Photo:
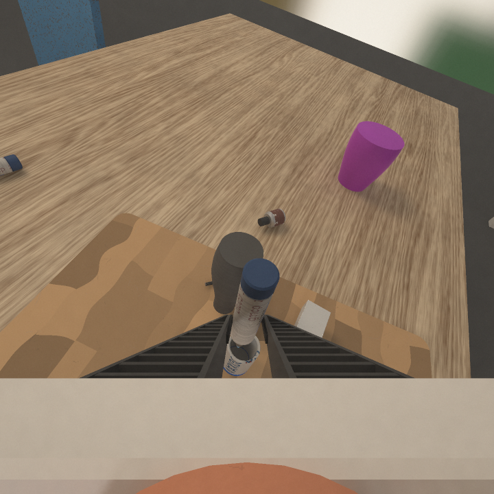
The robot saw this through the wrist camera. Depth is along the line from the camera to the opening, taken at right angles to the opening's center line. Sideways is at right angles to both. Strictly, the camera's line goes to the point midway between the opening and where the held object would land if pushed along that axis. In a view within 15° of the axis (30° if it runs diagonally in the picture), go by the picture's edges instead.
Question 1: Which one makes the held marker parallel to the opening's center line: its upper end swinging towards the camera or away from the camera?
away

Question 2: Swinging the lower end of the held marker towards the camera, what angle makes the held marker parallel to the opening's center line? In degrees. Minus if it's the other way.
+5
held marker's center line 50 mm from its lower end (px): x=245, y=323
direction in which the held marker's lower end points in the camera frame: [-0.12, 0.58, 0.81]

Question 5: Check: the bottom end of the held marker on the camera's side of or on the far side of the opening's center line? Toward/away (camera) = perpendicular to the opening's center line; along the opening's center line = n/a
camera's side

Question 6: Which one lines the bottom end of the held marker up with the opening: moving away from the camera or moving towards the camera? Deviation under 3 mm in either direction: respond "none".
away
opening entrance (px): x=244, y=345
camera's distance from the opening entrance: 25.0 cm
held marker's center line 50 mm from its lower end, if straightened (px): x=252, y=320

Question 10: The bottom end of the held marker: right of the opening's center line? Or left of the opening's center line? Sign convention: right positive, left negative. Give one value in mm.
-4
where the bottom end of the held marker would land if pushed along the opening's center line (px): x=236, y=349

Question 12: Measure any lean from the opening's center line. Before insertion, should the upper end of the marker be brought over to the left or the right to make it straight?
right
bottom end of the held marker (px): x=238, y=346
